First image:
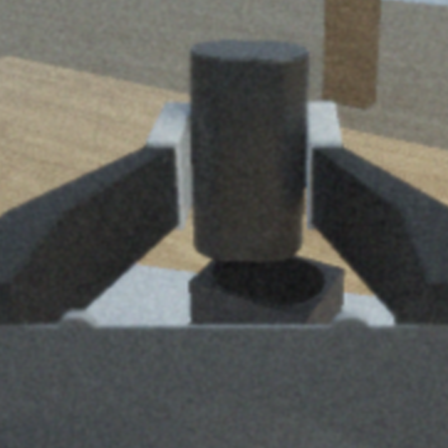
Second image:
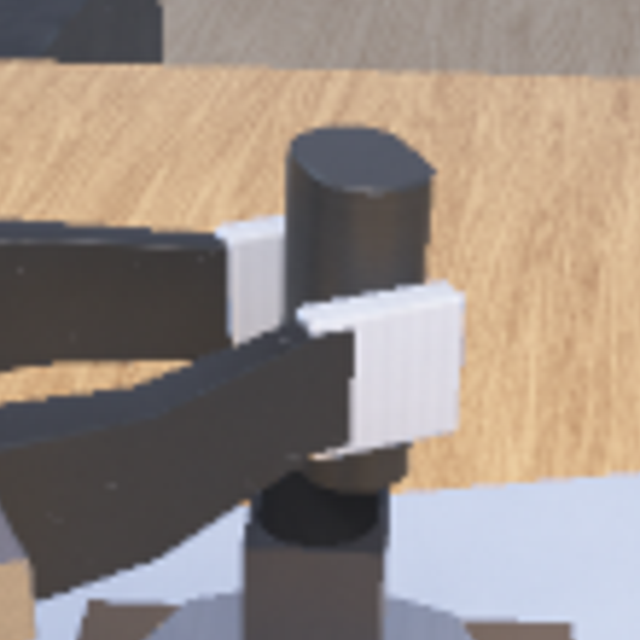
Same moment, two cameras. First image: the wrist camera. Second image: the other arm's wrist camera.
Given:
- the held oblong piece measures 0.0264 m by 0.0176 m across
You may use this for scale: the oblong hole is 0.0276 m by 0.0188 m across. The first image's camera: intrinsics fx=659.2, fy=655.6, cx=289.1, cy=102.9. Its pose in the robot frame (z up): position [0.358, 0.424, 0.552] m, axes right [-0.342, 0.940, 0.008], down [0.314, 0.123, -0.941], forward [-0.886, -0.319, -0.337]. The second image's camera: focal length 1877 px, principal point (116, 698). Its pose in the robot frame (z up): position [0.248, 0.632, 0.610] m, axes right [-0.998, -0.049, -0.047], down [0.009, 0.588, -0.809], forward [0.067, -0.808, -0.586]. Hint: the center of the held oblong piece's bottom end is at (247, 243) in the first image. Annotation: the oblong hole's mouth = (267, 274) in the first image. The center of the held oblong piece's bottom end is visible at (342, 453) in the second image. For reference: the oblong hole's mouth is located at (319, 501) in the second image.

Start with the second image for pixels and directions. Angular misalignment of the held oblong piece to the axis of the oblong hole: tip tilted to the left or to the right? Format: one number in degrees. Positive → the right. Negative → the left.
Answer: -1.6
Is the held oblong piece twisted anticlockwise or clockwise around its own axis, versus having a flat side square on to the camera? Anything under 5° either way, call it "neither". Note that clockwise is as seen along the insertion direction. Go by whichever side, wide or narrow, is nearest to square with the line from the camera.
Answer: Anticlockwise
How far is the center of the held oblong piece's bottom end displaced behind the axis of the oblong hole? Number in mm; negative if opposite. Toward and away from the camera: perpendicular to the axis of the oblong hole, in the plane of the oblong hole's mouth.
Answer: +6.9
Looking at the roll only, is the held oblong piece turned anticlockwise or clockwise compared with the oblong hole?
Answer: Anticlockwise
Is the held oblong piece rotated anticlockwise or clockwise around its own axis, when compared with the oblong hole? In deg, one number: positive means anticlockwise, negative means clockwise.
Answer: +26.5
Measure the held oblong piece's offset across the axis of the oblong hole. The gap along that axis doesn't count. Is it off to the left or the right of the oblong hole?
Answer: right
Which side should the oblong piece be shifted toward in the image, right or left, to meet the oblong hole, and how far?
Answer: Left, 3.4 mm
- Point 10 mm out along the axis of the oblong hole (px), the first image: (267, 237)
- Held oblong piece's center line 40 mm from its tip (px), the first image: (249, 85)
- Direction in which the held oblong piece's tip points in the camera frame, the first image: [-0.03, 0.95, 0.32]
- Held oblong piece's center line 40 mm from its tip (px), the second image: (356, 211)
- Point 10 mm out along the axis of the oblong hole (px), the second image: (320, 444)
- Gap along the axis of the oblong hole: 4.7 mm
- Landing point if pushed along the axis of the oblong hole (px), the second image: (341, 479)
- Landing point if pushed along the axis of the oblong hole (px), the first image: (248, 260)
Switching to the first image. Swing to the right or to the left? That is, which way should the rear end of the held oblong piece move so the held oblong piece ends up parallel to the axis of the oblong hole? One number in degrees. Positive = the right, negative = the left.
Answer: -1.2
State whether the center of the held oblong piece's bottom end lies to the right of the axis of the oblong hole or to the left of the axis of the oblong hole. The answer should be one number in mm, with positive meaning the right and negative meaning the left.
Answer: -4.7
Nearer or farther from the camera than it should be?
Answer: farther
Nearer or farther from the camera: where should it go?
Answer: nearer
